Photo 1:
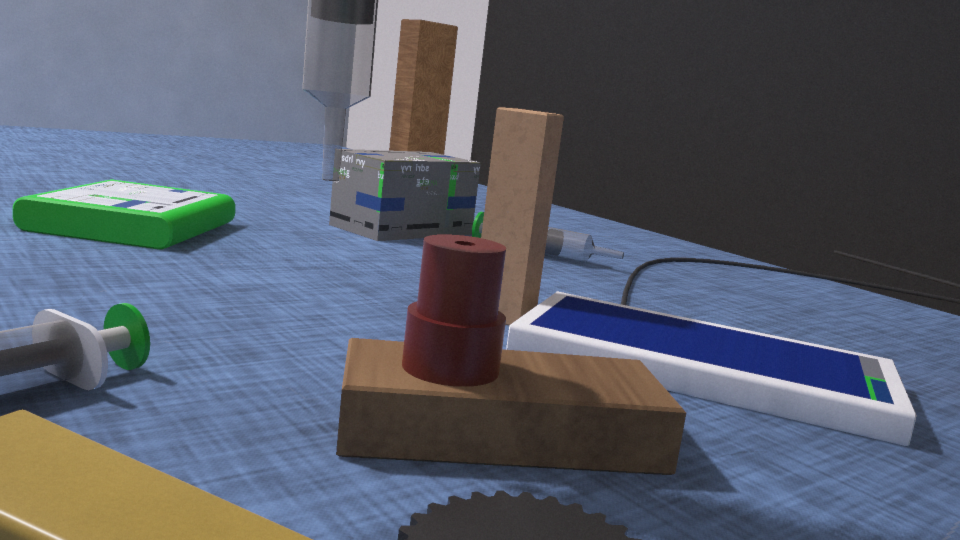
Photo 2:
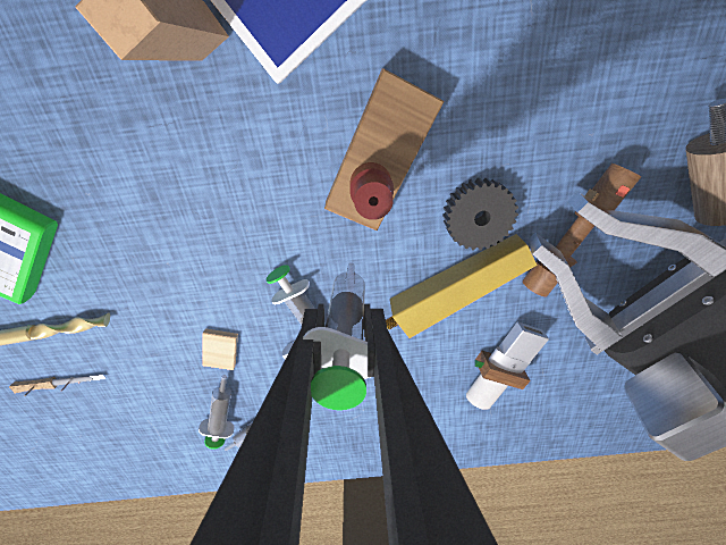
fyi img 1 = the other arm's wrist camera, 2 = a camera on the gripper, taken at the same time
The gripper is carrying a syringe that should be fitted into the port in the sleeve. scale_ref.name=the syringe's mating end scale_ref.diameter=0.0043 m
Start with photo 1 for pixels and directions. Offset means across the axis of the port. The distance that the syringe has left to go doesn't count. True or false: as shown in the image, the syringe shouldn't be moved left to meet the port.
True

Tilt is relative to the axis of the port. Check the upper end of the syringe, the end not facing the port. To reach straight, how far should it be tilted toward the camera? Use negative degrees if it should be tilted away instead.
3°

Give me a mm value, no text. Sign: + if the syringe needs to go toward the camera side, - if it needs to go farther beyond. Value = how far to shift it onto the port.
-3
